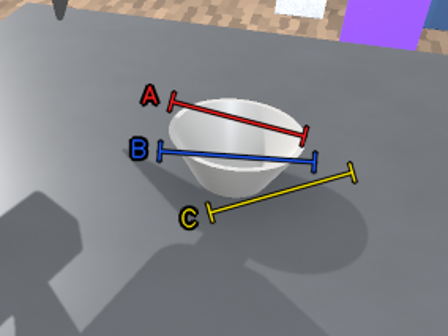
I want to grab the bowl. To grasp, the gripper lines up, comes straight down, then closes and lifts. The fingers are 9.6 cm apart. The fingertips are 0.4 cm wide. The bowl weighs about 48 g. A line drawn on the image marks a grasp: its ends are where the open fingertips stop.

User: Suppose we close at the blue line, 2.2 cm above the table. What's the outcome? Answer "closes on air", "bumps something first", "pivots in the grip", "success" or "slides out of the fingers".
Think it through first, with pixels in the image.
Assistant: Open fingertips: (159, 151) and (314, 162)
Way in: clear.
The fingers overlap it by 1.2 cm from their tips.
Width at the pads: 8.3 cm
Once gripped, the pads press on it head-on.
Weight: about 48 g
Center of mass: (233, 156), 1.0 cm horizontally from the middle of where it's gripped
The pads can hold that.
Answer: success
